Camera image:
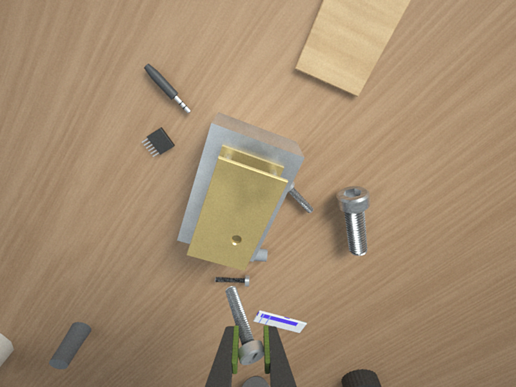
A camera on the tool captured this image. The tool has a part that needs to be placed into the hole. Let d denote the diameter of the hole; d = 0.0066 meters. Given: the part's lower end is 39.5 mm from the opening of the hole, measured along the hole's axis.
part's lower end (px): (230,289)
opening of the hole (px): (236,240)
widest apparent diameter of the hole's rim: 10 px
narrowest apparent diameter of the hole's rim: 8 px
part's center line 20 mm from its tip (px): (242,326)
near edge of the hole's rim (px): (236,236)
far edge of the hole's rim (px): (236,244)
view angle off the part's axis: 57°
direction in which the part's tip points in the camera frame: [-0.34, -0.57, 0.75]
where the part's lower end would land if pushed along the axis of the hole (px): (235,241)
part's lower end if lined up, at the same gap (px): (232,288)

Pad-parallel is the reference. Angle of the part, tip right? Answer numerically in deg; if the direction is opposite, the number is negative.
-20

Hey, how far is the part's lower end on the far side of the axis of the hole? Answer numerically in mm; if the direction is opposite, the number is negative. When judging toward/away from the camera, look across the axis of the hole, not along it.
+1

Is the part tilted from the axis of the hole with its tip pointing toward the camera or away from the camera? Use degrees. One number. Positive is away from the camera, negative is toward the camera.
-6
